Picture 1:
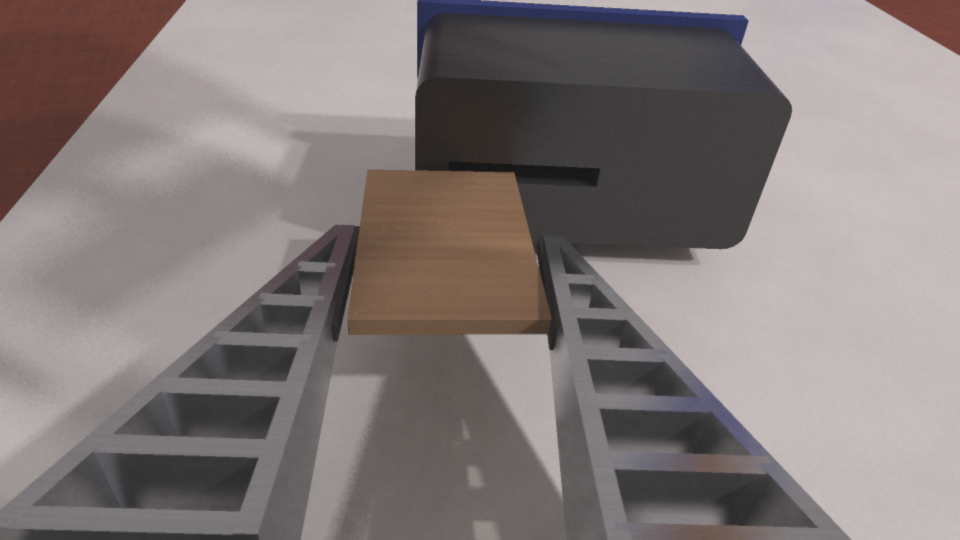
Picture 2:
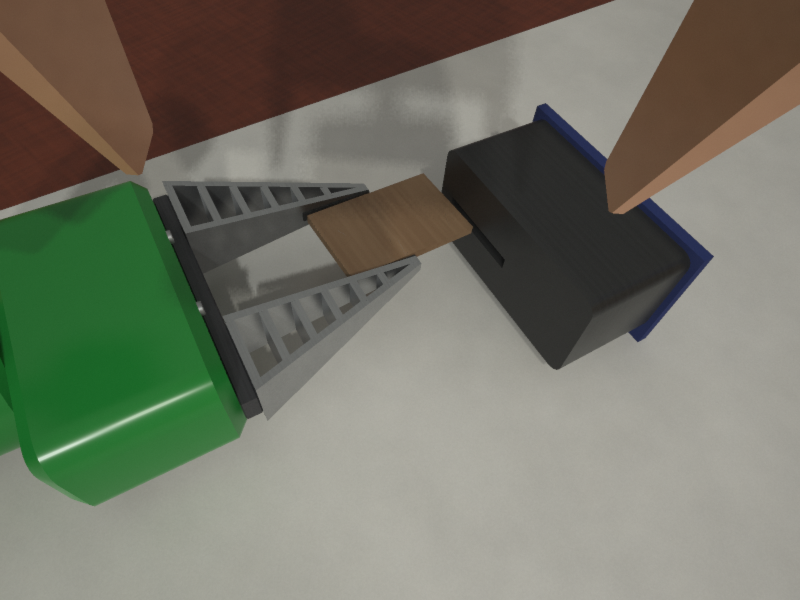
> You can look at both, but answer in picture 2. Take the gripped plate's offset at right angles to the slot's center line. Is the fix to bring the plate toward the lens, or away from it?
Toward the lens, 13.3 mm.
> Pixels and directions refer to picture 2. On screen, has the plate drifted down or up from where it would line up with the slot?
Up
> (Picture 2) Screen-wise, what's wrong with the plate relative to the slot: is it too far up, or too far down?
It's too far up on the screen.
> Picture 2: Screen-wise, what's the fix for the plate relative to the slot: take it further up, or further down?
Take it further down on the screen.
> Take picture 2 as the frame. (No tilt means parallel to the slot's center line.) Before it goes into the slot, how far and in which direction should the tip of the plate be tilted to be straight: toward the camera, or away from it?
5° toward the camera
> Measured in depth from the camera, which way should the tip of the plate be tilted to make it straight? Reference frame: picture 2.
Toward the camera
